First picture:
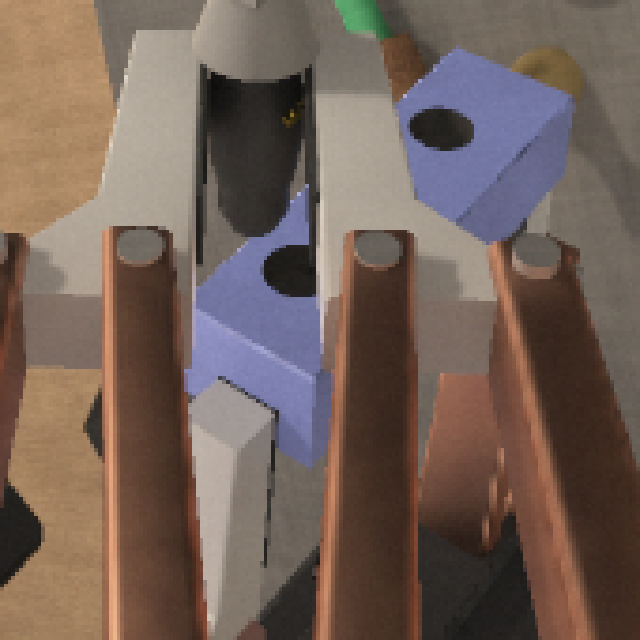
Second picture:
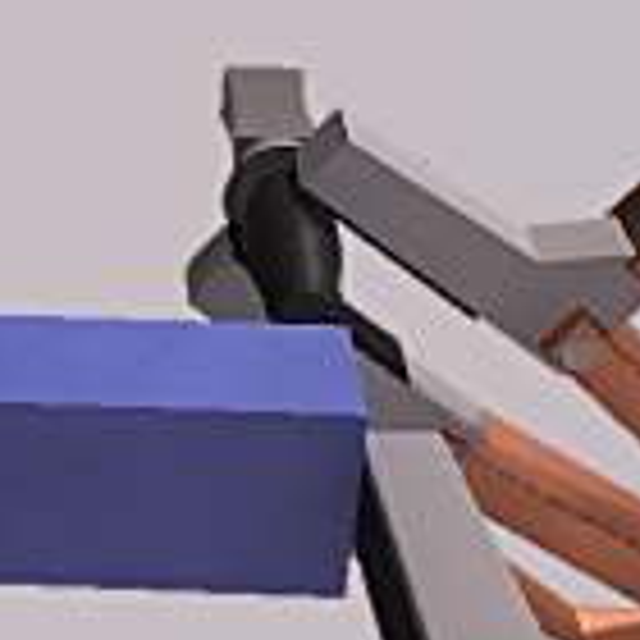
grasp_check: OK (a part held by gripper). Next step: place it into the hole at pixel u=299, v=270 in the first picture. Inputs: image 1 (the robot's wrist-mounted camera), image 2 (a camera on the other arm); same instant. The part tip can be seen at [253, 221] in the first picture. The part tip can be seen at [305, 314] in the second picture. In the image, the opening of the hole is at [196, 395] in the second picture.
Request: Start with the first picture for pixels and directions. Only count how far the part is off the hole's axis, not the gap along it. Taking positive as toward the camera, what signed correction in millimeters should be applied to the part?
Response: -12.0 mm

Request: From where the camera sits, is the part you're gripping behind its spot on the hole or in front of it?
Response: In front

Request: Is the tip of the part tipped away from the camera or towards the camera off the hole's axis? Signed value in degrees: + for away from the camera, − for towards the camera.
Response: 0
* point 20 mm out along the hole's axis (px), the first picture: [303, 156]
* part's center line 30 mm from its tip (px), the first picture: [256, 22]
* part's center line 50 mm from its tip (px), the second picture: [267, 120]
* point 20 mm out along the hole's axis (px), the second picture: [187, 294]
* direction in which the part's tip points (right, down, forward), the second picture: [-0.06, 0.47, -0.88]
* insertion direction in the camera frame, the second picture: [-0.06, 0.47, -0.88]
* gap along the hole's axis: 19.4 mm
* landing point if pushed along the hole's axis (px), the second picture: [325, 413]
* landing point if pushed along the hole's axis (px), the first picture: [251, 335]
